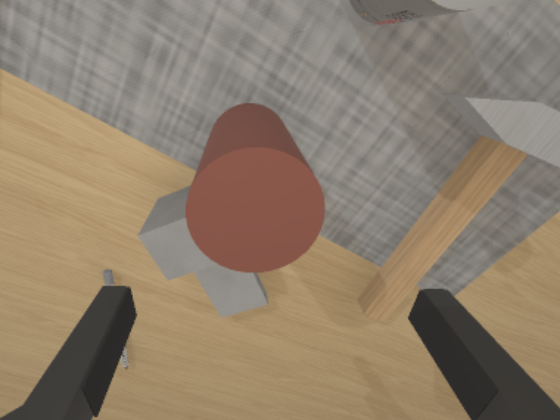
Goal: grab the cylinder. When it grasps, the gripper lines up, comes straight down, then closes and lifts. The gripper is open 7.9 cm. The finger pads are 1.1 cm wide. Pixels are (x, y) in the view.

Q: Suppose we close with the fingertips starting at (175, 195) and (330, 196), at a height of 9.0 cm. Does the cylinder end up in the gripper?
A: Yes.
